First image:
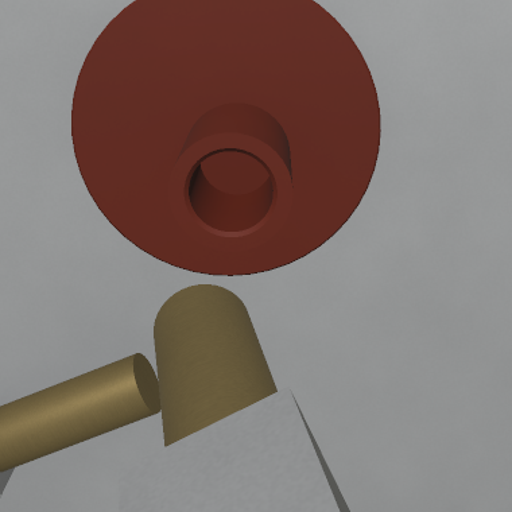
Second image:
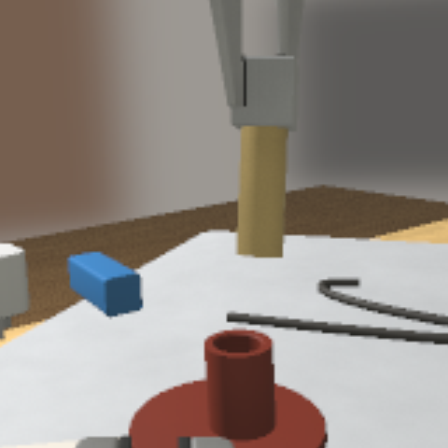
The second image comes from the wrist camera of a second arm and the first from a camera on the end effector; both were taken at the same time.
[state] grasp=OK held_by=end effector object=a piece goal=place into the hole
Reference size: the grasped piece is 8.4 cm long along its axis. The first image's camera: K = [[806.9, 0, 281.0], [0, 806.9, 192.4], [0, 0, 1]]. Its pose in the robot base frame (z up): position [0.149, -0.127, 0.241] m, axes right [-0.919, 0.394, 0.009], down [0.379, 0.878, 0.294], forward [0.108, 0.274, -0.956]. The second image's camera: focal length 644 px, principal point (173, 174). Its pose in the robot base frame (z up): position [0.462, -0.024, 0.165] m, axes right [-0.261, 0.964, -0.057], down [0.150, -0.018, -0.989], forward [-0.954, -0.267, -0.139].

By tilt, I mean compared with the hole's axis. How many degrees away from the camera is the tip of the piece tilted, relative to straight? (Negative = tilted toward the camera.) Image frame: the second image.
-10°
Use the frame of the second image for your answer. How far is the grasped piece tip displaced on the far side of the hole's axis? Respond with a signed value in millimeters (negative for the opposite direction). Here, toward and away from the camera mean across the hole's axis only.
-11.6
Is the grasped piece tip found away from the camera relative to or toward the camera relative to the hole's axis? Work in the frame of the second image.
toward
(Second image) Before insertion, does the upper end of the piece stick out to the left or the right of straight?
right
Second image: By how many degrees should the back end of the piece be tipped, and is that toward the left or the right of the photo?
5°, toward the left.
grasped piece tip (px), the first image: (202, 329)
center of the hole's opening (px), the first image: (230, 193)
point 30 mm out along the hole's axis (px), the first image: (223, 234)
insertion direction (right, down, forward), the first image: [-0.01, -0.29, 0.96]
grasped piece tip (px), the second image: (259, 254)
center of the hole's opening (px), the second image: (238, 342)
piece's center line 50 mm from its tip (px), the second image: (264, 139)
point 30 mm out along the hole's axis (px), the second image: (235, 279)
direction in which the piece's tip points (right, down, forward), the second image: [-0.04, 1.00, -0.02]
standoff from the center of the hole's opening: 44.4 mm
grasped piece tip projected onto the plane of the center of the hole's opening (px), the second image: (263, 352)
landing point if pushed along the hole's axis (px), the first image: (217, 251)
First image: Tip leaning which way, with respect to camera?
Away from the camera.
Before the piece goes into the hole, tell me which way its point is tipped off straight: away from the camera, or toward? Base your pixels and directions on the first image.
Away
